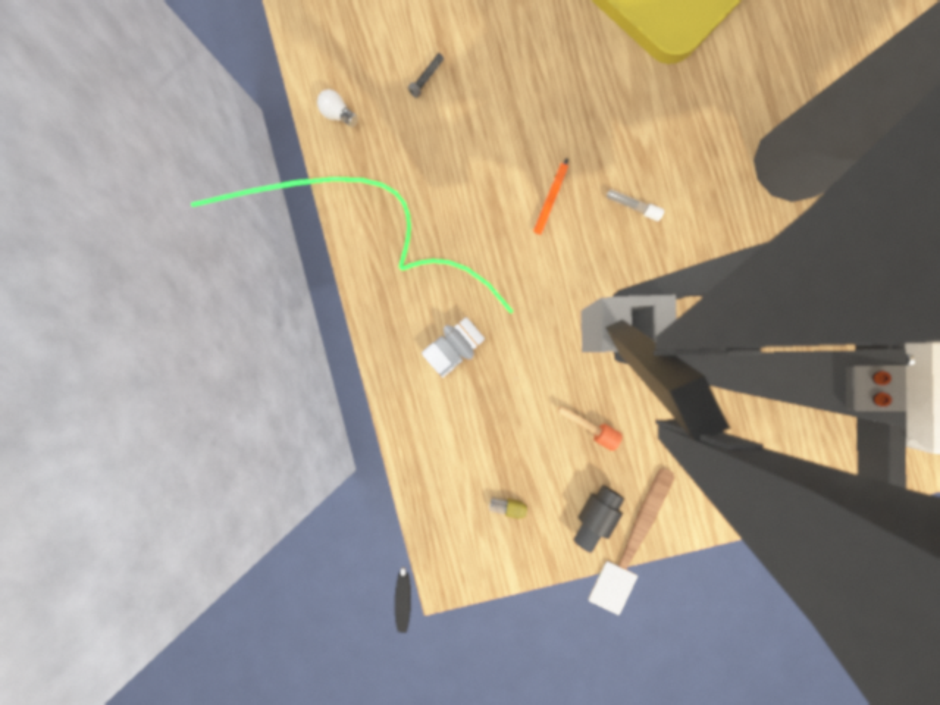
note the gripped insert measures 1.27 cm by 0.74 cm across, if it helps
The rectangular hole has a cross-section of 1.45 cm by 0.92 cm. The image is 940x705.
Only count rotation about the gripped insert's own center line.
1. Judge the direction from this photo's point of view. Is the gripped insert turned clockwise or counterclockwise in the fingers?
counterclockwise
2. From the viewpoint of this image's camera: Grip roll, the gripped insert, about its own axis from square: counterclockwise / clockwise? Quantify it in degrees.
counterclockwise, 26.5°
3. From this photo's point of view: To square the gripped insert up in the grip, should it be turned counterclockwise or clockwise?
clockwise
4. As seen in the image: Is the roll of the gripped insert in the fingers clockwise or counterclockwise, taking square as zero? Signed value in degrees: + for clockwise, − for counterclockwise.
-26.5
